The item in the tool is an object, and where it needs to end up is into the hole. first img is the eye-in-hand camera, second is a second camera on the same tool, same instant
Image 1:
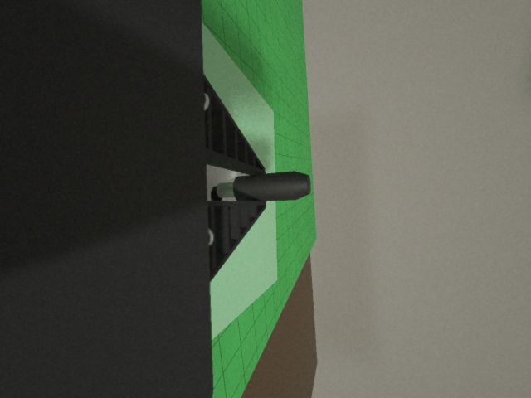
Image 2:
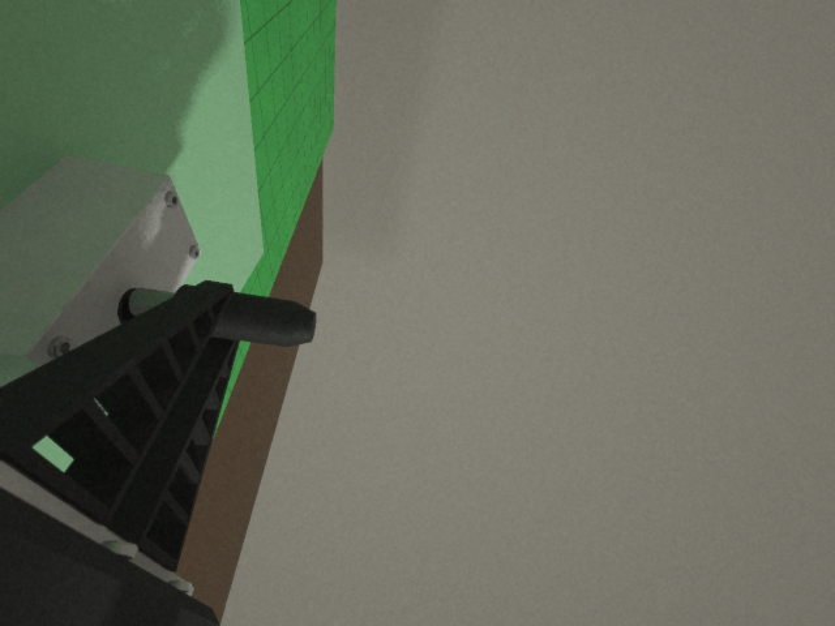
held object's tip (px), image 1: [218, 190]
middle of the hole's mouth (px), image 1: [216, 196]
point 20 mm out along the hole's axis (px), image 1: [246, 194]
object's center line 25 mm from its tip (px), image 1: [257, 188]
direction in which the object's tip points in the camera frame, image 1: [-0.92, 0.04, 0.39]
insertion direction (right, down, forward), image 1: [-0.92, 0.04, 0.39]
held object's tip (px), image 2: [134, 301]
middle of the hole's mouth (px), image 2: [132, 307]
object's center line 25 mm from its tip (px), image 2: [221, 313]
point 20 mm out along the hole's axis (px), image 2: [200, 317]
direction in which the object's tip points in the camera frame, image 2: [-0.98, -0.15, -0.13]
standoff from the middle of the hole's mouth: 2 mm
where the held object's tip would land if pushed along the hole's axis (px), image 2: [128, 300]
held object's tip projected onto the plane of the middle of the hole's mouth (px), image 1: [216, 190]

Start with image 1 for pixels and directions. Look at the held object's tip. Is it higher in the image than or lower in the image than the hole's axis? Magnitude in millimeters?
higher, 3 mm

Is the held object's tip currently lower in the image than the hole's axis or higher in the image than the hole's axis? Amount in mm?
higher, 3 mm

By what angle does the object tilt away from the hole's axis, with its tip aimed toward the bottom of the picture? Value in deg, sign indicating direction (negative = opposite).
0

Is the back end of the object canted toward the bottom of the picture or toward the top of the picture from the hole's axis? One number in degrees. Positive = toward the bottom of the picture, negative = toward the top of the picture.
0
